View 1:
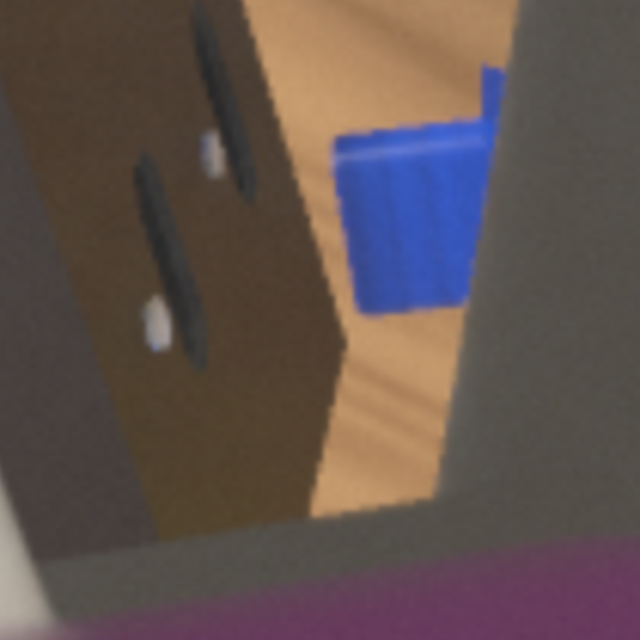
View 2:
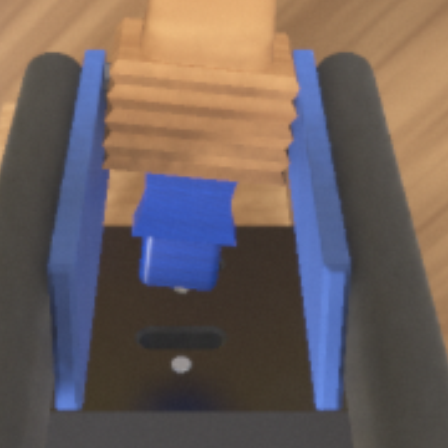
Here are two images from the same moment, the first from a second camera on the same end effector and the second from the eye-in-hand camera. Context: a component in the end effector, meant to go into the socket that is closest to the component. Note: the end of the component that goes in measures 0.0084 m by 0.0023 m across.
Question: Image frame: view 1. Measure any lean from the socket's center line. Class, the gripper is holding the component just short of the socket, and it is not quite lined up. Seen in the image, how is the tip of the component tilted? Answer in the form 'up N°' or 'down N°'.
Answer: up 3°

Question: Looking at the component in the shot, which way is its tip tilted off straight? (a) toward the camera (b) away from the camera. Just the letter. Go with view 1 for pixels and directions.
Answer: a

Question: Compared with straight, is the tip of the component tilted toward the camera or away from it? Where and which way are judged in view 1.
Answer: The tip is tilted 7° toward the camera.
